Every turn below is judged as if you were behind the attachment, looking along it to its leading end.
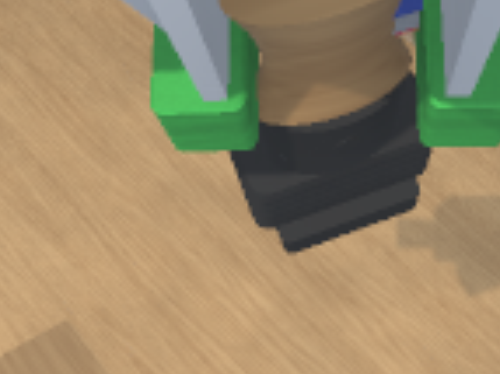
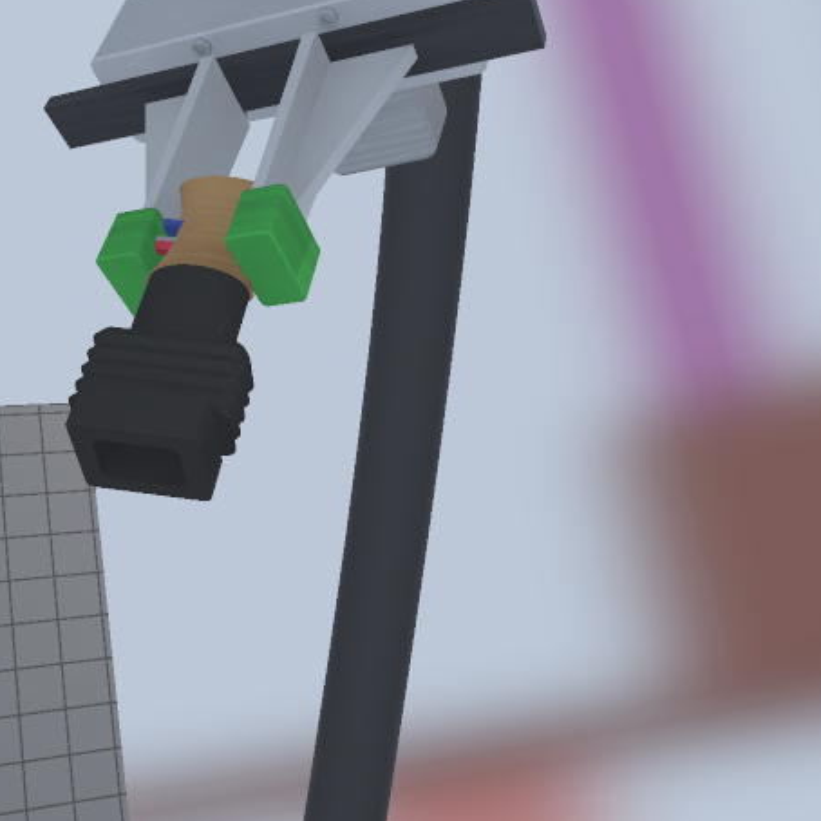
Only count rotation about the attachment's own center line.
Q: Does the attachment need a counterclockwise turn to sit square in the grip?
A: no
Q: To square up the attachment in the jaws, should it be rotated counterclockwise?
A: no
